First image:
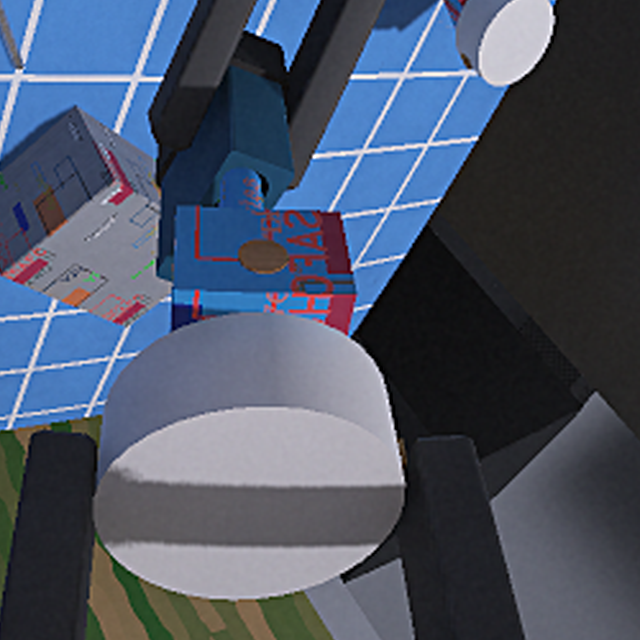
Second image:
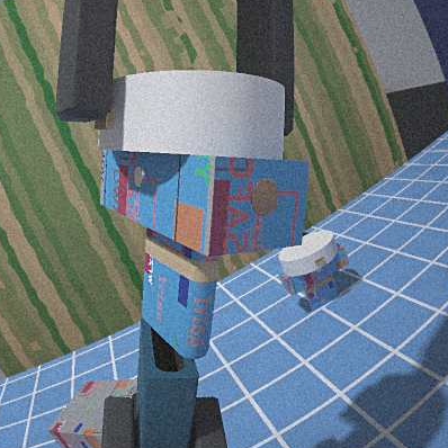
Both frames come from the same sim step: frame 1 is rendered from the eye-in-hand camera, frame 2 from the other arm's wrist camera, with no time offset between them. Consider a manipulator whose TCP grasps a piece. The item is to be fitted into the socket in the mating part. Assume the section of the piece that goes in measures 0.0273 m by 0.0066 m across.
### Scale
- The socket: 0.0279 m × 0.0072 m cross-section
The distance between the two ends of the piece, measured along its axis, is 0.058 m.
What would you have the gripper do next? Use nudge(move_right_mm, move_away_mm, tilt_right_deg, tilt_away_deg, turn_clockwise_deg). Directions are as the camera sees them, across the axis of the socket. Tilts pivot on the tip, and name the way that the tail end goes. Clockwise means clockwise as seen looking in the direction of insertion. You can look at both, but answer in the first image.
nudge(-2.3, 5.5, 0, 0, 22)
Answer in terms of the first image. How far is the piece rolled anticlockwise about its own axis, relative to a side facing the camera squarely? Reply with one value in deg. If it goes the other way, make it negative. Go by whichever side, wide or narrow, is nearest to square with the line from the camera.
-6
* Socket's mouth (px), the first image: (222, 228)
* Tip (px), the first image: (235, 227)
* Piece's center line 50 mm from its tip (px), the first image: (246, 470)
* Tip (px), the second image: (172, 333)
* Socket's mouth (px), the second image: (166, 344)
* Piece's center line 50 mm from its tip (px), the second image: (186, 126)
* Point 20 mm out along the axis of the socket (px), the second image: (171, 274)
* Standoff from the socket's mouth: 6.3 mm
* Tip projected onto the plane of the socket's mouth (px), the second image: (170, 355)
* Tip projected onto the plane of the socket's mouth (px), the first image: (234, 204)
